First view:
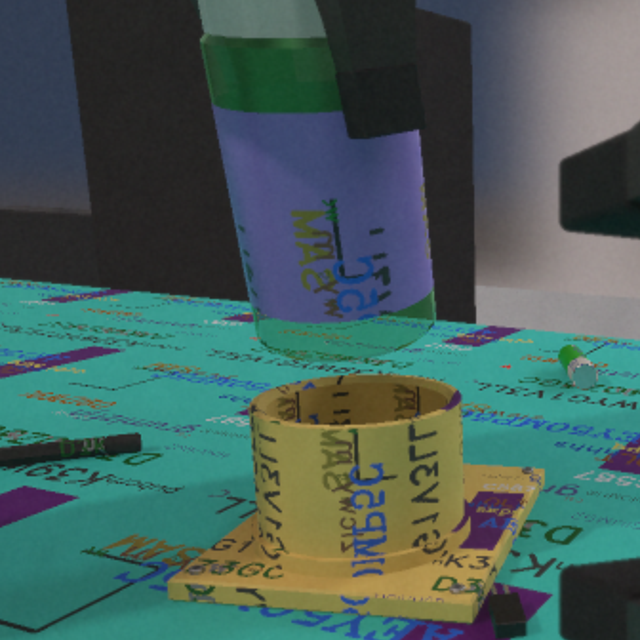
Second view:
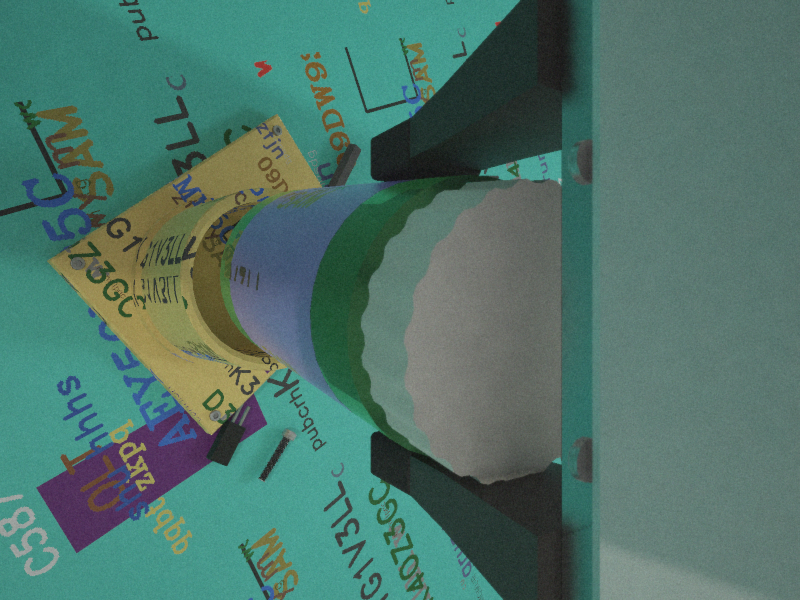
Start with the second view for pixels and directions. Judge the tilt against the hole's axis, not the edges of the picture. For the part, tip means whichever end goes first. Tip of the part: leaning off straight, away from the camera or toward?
Away
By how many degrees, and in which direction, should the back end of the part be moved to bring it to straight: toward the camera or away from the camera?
10°, away from the camera
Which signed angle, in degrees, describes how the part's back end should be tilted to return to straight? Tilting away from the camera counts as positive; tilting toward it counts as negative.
+10°
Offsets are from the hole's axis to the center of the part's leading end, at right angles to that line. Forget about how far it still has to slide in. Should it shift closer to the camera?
No
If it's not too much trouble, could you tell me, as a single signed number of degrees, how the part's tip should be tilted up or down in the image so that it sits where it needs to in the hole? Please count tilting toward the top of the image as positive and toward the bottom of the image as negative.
-7°
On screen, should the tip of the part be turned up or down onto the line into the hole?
down
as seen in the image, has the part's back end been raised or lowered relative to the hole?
it's been lowered.
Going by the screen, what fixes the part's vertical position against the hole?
Bring it lower
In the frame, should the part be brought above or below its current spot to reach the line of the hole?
Below
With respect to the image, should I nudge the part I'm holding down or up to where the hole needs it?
down
